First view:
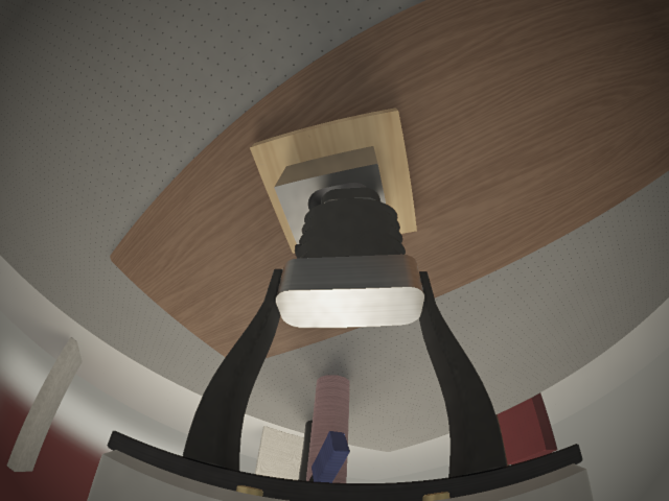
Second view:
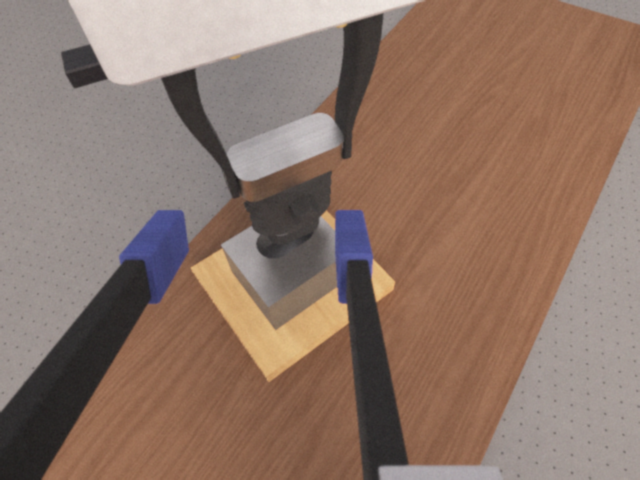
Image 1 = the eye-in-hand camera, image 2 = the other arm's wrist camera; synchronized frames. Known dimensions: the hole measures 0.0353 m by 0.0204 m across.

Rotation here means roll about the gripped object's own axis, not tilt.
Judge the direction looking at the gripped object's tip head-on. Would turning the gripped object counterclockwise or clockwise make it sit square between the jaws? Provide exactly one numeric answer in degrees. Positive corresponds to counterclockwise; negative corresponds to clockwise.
4
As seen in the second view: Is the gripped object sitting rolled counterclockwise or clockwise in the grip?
Counterclockwise
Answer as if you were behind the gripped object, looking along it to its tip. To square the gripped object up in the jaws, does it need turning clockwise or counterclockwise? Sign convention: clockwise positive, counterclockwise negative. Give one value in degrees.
4
